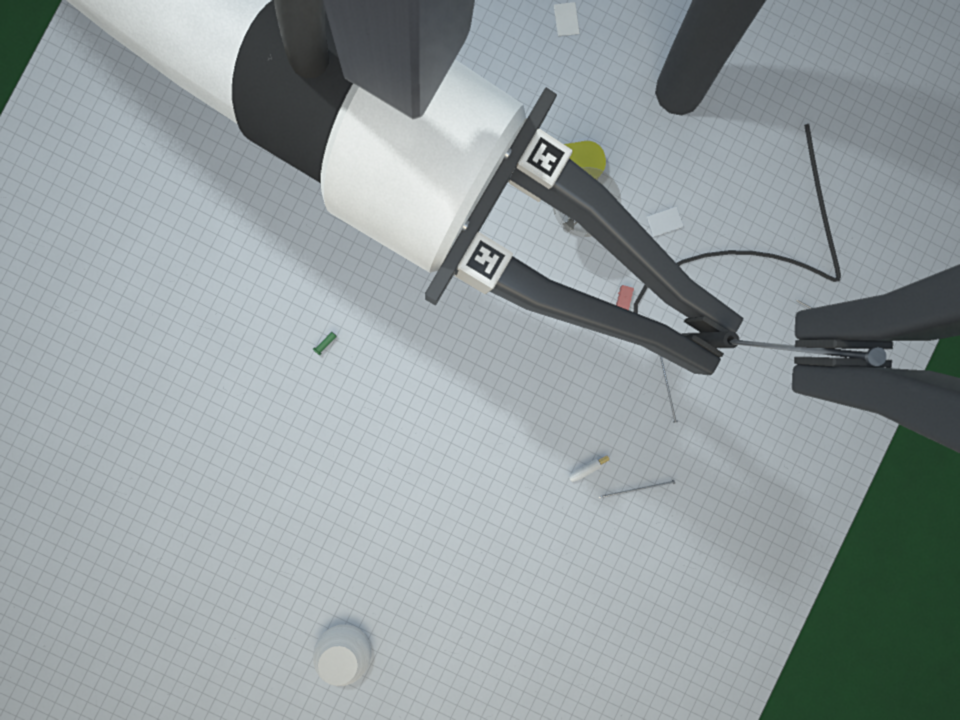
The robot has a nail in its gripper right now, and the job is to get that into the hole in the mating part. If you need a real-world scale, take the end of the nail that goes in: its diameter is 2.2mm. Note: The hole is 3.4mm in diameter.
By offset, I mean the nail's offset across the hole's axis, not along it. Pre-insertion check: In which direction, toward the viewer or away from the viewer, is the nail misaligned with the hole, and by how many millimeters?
Toward the viewer, 0.8 mm

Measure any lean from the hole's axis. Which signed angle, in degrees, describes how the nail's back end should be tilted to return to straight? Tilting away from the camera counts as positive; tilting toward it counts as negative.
+8°

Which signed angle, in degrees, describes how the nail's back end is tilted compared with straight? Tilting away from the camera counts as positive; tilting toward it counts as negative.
-8°

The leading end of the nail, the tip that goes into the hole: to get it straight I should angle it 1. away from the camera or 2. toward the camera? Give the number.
2

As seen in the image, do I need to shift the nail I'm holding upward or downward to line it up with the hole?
upward

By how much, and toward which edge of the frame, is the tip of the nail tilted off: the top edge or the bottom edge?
3° toward the top edge
